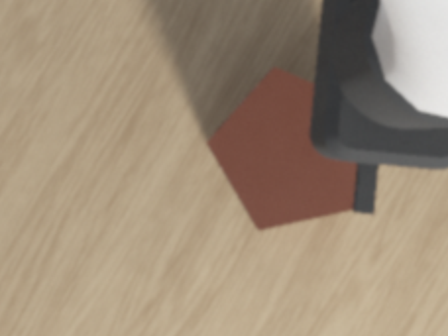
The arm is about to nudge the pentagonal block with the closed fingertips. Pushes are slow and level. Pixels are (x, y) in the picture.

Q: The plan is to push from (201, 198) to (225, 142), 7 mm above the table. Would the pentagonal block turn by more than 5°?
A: Yes
